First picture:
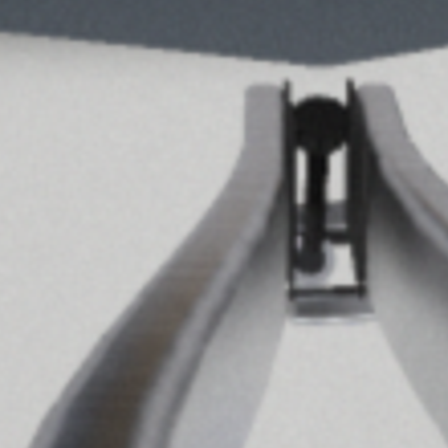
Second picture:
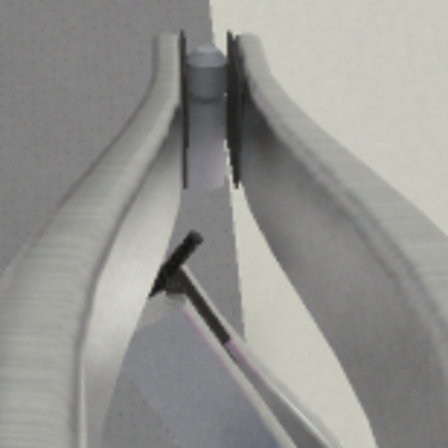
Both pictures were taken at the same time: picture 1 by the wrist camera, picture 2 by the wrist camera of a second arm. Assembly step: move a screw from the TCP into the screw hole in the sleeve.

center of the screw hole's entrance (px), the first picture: (310, 259)
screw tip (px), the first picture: (313, 246)
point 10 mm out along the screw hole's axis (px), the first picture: (310, 254)
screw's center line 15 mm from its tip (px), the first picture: (317, 166)
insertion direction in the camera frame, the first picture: [0.00, 0.14, 0.99]
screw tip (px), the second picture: (197, 235)
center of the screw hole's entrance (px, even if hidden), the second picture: (204, 180)
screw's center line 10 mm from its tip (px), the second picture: (164, 275)
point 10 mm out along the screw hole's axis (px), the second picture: (202, 229)
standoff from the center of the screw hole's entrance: 11.0 mm
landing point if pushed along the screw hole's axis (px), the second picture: (198, 181)
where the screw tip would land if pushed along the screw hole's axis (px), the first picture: (312, 252)
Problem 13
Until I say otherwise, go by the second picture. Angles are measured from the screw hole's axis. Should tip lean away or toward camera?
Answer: toward
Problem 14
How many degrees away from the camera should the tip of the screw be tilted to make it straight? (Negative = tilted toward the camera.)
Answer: -6°
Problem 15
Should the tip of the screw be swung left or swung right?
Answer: It should be swung left.
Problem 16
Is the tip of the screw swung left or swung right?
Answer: It's swung right.
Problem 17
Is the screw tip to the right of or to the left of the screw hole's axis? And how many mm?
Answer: 1.0 mm left
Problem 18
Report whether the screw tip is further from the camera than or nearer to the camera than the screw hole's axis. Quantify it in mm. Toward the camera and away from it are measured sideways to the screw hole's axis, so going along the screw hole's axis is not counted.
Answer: 0.4 mm nearer
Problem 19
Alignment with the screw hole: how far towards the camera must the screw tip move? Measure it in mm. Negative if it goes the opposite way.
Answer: -0.4
